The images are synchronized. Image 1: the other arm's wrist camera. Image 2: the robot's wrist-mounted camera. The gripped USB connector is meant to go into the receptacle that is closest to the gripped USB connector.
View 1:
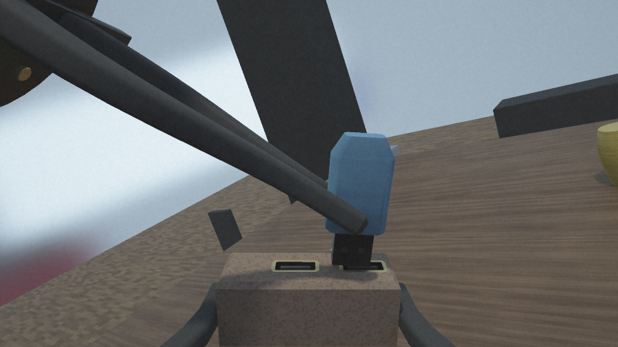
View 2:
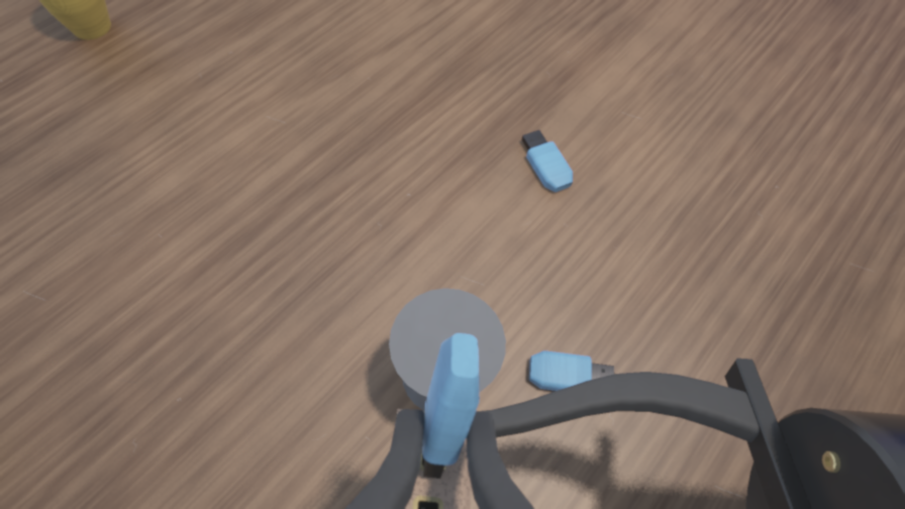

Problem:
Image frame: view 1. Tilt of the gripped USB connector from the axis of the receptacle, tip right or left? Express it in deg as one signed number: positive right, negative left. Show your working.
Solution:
Tip at (350, 262)
30 mm back along its center line: (360, 172)
If it were straight, that would be at (353, 171)
The difference has a component of 7.3 px right
At about 3.43 px/mm, that's 7.3 / 3.43 = 2.1 mm
Its back end leans asin(2.1 / 30) = 4° that way, so its tip points left
Final answer: -4
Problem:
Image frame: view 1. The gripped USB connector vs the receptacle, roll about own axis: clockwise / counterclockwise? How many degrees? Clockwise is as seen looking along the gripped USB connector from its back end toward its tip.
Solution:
counterclockwise, 1 deg
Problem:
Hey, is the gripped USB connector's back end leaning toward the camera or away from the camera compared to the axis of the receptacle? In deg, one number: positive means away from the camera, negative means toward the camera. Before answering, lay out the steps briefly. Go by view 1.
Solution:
If it were straight, the gripped USB connector would be seen about 61° from end-on
It's seen about 60° from end-on
Its back end leans 61 - 60 = 1° toward the camera, so its tip points away from the camera
Final answer: -1
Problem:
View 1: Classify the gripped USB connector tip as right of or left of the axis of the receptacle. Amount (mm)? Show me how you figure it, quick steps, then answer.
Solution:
Tip at (350, 262), receptacle at (362, 266)
Gap along the axis ≈ 1.3 mm
Pushed straight in, it lands at (349, 266)
Its miss has a component of 12.8 px left
Scale that way ≈ 3.18 px/mm
Offset = 12.8 / 3.18 = 4.0 mm
Final answer: left, 4.0 mm
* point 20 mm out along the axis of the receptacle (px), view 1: (365, 207)
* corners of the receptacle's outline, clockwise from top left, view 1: (342, 261), (381, 262), (384, 270), (343, 270)
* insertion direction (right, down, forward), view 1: [0.00, 0.96, 0.28]
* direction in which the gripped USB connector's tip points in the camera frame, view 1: [-0.07, 0.95, 0.31]
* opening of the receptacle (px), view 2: (433, 443)
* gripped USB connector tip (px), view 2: (432, 456)
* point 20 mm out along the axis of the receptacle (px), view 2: (443, 404)
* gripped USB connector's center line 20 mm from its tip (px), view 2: (446, 412)
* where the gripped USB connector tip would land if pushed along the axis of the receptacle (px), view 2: (432, 458)
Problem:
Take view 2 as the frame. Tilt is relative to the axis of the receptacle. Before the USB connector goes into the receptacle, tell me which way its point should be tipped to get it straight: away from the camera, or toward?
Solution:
Away
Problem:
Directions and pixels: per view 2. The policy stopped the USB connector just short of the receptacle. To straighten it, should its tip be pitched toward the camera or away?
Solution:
Its tip should be pitched away from the camera.
